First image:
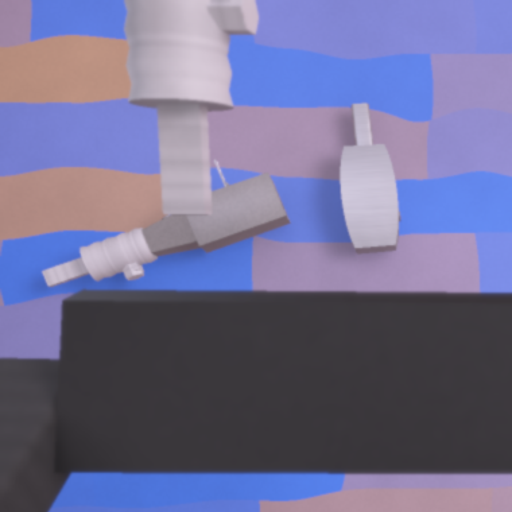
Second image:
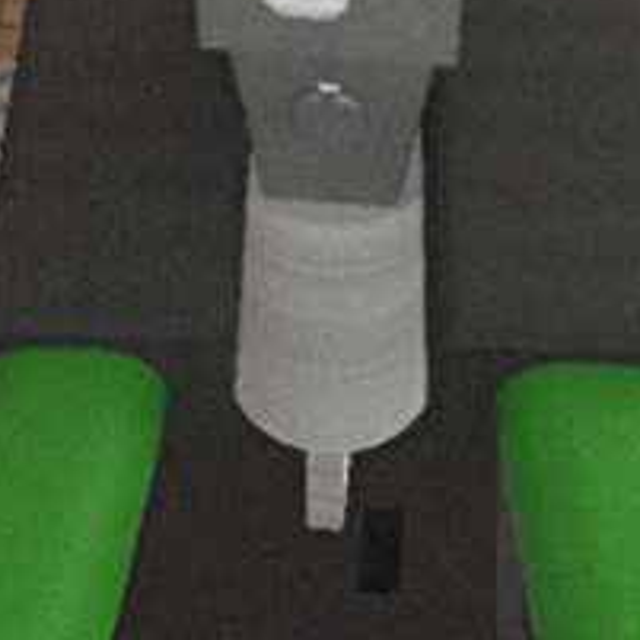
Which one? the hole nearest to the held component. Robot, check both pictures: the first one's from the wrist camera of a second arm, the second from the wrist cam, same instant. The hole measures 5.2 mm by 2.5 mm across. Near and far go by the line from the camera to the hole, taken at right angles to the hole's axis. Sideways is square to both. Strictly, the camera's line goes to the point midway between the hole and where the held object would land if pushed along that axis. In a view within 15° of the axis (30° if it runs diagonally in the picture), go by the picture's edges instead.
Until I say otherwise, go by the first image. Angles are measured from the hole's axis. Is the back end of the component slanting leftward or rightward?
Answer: It slants leftward.

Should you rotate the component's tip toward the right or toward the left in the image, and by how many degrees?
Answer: Toward the left, 5°

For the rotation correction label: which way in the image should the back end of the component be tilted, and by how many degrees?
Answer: Right, 5°

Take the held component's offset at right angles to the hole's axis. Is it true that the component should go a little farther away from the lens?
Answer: No

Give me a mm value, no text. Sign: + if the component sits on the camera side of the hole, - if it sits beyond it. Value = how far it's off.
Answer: -1.9

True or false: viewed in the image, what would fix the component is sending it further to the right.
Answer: True

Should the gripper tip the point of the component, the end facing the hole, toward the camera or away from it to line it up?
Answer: Toward the camera

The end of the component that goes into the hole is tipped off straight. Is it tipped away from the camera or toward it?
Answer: away

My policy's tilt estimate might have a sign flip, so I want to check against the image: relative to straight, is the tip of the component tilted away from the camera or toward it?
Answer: The tip is tilted away from the camera.
